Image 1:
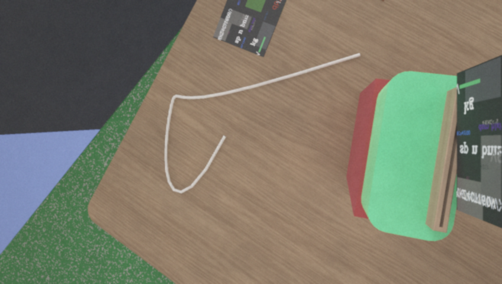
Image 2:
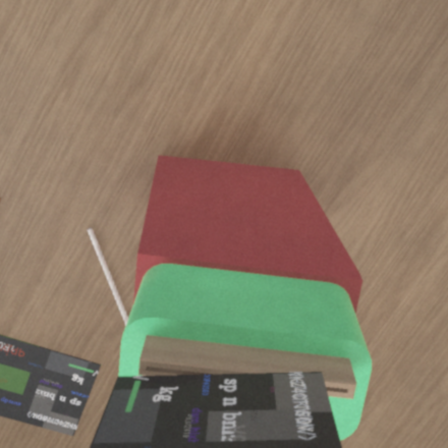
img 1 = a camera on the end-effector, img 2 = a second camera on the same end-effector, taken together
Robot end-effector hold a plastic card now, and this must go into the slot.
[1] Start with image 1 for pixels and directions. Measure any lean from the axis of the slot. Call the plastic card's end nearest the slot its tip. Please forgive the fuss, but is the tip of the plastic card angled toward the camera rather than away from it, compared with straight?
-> Yes
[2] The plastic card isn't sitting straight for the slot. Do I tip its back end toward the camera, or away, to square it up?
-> Toward
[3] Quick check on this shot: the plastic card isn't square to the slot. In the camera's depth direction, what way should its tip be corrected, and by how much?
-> Away from the camera, 6°
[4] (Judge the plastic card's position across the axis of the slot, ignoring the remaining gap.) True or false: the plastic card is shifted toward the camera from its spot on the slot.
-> False
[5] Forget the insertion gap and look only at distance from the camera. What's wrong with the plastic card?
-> Too far from the camera.
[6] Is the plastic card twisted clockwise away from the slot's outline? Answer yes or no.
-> No
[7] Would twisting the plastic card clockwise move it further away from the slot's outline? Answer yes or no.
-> No
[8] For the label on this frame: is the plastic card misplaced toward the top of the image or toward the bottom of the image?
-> Top
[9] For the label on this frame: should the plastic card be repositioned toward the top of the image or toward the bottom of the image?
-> Bottom
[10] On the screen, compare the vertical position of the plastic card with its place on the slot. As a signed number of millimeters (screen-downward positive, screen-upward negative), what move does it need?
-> +7 mm
